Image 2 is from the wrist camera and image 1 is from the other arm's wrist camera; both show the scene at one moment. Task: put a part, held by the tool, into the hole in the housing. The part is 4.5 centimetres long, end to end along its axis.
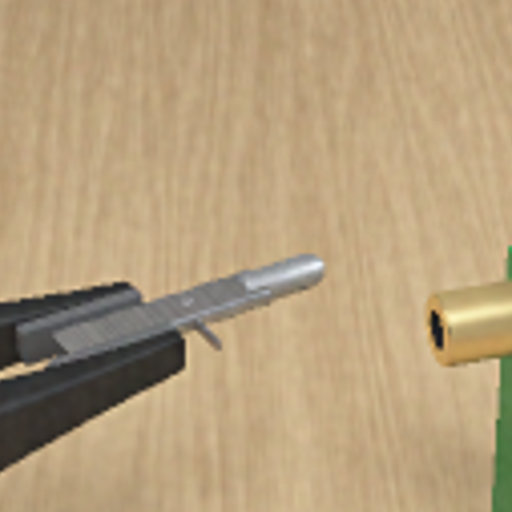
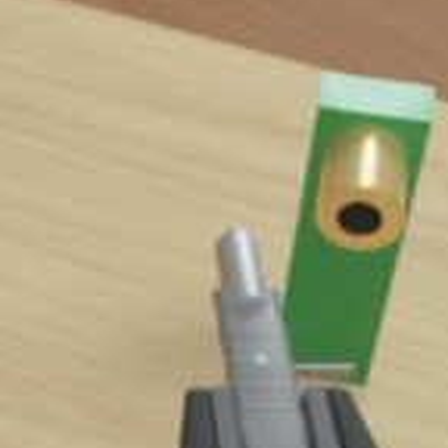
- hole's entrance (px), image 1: (437, 330)
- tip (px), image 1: (318, 266)
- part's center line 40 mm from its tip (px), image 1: (91, 342)
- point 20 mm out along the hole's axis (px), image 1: (317, 351)
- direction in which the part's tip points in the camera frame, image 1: [0.80, -0.30, 0.53]
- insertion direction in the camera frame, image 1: [0.92, -0.16, 0.35]
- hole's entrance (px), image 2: (359, 219)
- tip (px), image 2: (234, 238)
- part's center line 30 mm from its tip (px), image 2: (265, 406)
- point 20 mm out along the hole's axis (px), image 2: (350, 311)
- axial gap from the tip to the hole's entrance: 14.8 mm
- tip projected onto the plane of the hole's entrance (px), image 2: (247, 174)
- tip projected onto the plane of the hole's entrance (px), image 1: (404, 253)
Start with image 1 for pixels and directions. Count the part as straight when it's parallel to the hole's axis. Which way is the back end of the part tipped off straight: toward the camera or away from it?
The back end is tipped toward the camera.
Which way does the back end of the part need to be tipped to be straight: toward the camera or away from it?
The back end needs to be tipped away from the camera.
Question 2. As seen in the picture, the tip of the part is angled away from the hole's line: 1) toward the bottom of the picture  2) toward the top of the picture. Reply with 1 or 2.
2
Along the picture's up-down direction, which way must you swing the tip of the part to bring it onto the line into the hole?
Downward
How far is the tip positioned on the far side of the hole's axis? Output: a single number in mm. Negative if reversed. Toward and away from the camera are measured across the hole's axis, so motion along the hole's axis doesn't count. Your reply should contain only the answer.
11.0
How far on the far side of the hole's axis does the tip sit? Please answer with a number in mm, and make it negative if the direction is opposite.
11.0
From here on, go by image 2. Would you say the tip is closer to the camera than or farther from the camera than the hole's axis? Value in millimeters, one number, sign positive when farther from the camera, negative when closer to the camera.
-5.3
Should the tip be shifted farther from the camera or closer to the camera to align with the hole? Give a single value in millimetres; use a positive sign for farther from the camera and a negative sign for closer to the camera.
5.3
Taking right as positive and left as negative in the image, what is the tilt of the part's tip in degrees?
-14.6°
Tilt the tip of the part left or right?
Right
